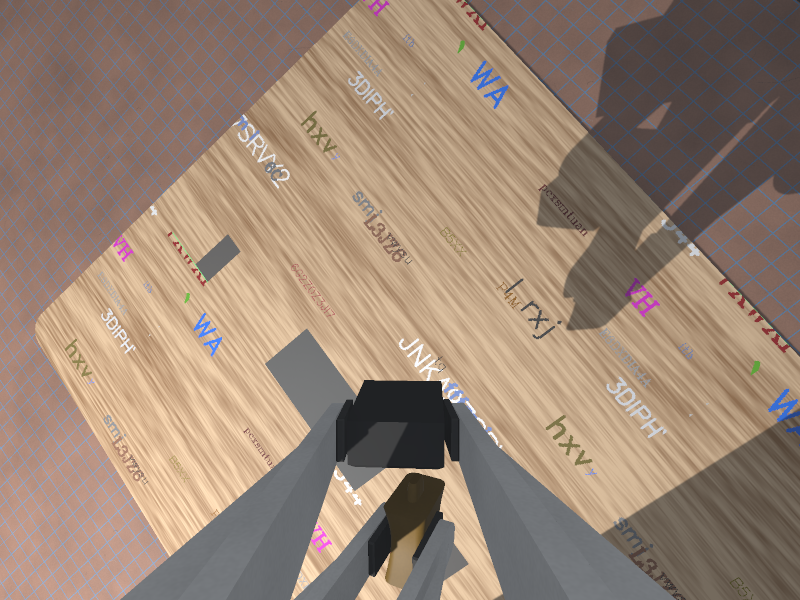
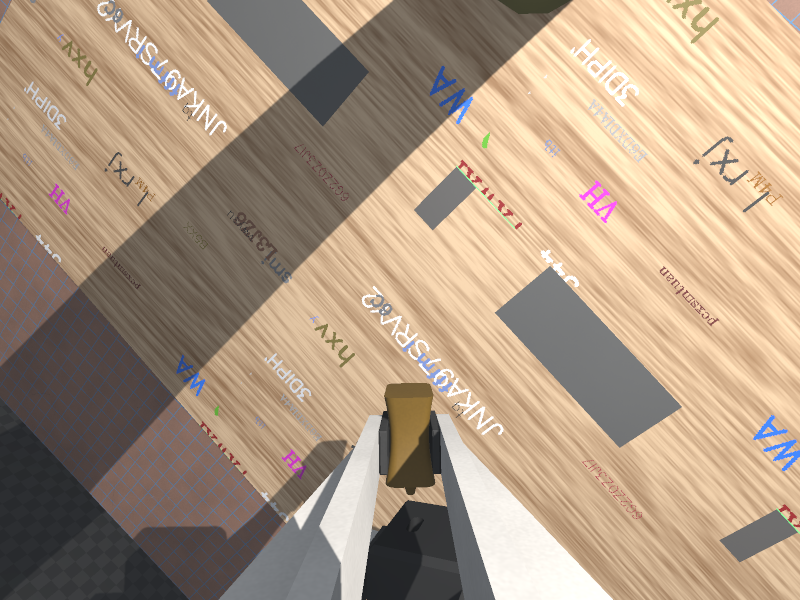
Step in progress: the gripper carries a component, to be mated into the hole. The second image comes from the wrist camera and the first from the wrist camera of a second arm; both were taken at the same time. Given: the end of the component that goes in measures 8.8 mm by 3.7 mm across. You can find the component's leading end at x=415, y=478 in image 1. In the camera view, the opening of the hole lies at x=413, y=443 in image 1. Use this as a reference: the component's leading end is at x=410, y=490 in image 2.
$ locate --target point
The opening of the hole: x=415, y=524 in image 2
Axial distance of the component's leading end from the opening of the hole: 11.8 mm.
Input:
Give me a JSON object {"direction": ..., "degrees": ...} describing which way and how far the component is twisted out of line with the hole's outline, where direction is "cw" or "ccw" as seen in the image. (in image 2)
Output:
{"direction": "ccw", "degrees": 21}
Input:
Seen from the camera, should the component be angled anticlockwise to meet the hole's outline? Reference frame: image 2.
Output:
No
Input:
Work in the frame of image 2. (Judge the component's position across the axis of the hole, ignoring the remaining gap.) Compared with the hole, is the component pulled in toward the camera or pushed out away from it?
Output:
Pulled in
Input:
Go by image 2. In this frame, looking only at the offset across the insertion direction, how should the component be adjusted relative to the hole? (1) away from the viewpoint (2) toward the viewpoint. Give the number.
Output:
1
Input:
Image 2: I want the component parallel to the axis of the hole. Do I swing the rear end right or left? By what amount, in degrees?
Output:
0°
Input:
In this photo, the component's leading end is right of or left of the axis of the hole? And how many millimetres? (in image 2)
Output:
Left, 1.3 mm
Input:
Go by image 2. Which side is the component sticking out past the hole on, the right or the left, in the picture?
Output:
left
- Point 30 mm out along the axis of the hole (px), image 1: x=414, y=522
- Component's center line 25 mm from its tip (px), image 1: x=415, y=543
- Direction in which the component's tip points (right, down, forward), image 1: [-0.01, -0.99, -0.16]
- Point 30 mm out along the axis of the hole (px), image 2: x=413, y=432
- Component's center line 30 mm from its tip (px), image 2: x=408, y=398
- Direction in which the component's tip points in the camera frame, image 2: [0.02, 1.00, -0.03]
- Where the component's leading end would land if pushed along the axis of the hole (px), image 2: x=411, y=526
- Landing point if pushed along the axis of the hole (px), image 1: x=415, y=446
